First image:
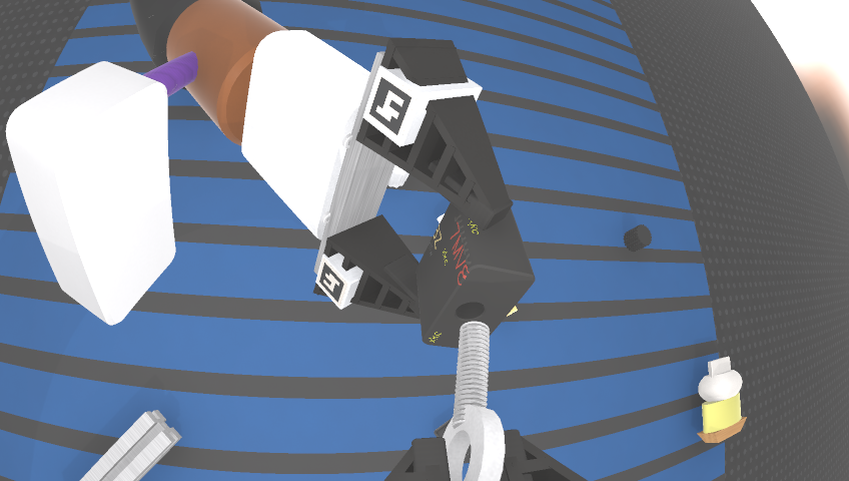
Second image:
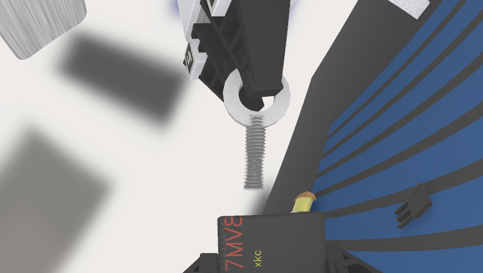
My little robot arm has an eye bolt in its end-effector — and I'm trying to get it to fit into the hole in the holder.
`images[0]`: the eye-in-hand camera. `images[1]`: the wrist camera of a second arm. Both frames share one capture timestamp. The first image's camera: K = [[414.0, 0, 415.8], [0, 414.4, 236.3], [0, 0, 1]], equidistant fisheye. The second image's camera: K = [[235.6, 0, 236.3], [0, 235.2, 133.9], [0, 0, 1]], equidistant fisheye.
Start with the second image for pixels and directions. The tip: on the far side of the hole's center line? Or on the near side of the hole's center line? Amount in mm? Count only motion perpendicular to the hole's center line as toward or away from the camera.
Near side, 3 mm
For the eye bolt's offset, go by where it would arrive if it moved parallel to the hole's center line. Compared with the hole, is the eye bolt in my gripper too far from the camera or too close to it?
It's too close to the camera.
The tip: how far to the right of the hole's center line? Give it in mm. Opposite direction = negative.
-5
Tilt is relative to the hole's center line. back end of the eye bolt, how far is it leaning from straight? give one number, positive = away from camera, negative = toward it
-10°
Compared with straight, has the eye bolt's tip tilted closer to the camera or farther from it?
Farther from the camera.
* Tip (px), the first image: [474, 329]
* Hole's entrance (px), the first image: [470, 311]
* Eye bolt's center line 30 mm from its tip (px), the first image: [468, 437]
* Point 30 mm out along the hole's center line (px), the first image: [486, 407]
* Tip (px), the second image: [253, 189]
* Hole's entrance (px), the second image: [268, 215]
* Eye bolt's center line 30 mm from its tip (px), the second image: [256, 110]
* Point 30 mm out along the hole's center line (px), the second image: [264, 139]
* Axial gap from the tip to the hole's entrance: 10 mm
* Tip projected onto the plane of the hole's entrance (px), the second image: [254, 216]
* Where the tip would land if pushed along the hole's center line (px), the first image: [469, 299]
